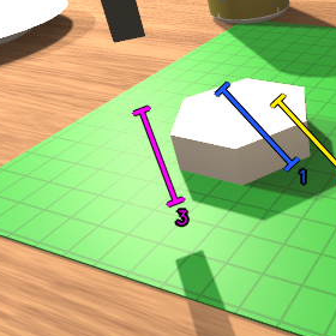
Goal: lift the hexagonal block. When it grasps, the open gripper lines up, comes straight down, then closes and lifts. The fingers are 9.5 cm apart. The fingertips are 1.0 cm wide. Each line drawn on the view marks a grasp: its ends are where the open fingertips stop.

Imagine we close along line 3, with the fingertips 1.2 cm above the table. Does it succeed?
No.
